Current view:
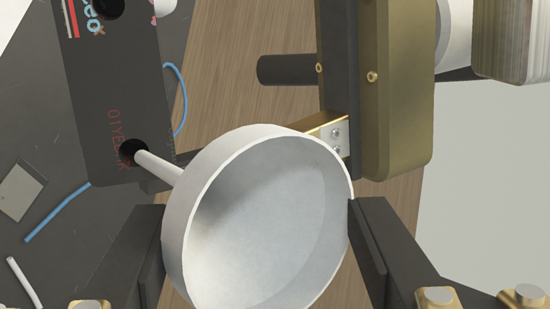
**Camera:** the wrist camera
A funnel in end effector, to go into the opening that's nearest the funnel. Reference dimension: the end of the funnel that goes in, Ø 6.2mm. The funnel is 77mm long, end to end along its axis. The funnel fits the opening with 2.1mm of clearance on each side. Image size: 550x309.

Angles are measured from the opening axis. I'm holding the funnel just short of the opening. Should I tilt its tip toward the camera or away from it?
Toward the camera.

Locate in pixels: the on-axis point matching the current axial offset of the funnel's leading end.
(133, 157)

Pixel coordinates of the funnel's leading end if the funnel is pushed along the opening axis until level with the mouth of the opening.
(141, 152)

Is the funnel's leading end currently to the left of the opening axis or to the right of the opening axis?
Right

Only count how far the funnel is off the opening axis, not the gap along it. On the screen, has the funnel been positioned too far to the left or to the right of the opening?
It has been positioned too far to the right.

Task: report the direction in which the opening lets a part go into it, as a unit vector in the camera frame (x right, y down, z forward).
[-0.21, -0.31, 0.93]

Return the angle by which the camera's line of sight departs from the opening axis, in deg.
18°

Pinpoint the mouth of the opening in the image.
(134, 152)

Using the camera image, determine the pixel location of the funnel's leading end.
(141, 157)

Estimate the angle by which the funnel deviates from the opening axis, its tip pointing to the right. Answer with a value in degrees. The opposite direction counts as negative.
-23

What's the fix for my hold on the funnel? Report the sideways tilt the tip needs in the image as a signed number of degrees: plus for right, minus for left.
23°

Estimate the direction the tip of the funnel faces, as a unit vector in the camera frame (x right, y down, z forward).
[-0.59, -0.22, 0.78]

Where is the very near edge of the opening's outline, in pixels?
(135, 138)

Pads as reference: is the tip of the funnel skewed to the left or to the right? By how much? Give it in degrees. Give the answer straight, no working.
Left, 34°

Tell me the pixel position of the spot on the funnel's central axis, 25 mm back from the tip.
(174, 175)

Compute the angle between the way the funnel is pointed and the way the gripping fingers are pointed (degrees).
34°
